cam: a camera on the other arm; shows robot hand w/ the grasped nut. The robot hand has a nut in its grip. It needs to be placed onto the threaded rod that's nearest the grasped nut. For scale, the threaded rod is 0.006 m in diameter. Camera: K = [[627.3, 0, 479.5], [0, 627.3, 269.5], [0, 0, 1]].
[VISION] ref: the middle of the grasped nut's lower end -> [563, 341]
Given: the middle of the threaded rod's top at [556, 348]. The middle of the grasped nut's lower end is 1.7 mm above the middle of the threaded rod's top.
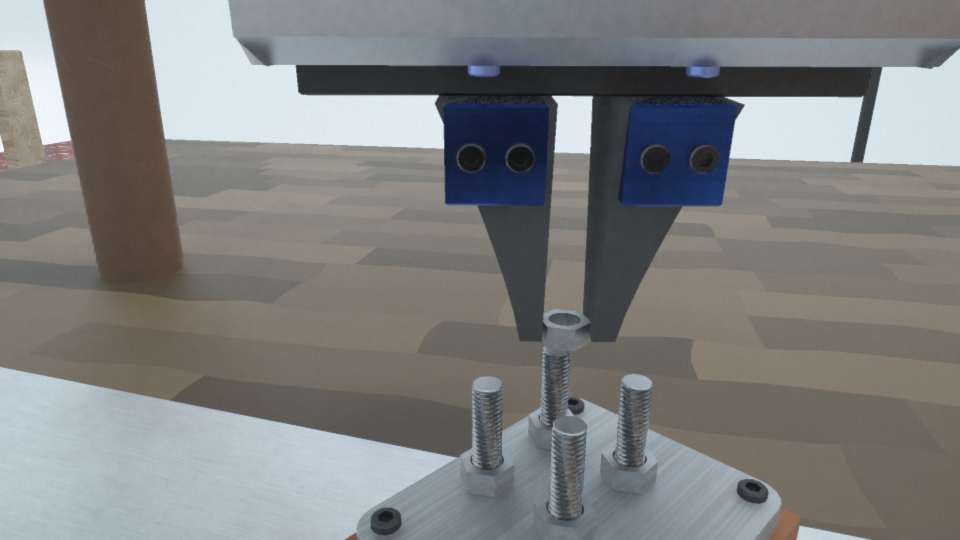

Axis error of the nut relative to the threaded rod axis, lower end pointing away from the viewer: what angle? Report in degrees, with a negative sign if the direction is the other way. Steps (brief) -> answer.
Lower end at [563, 341]
10 mm back along its center line: [565, 297]
If it were straight, that would be at [565, 297]
The difference has a component of 0.0 px toward the viewer
At about 1.8 px/mm, that's 0.0 / 1.8 = 0.0 mm
Its back end leans asin(0.0 / 10) = 0° that way
So: 0
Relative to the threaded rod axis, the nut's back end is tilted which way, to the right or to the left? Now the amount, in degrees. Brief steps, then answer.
Lower end at [563, 341]
10 mm back along its center line: [565, 297]
If it were straight, that would be at [565, 297]
The difference has a component of 0.0 px to the left
At about 4.91 px/mm, that's 0.0 / 4.91 = 0.0 mm
Its back end leans asin(0.0 / 10) = 0° that way
So: 0°
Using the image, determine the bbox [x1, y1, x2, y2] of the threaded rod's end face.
[543, 342, 570, 354]
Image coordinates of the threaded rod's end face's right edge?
[570, 349]
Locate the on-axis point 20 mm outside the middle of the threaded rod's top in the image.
[561, 258]
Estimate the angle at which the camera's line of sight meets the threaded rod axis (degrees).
64°
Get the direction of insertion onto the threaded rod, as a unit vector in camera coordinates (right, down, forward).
[0.00, 0.94, 0.33]
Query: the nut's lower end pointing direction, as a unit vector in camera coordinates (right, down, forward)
[0.00, 0.94, 0.33]
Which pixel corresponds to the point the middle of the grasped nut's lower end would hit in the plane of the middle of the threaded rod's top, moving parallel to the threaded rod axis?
[562, 348]
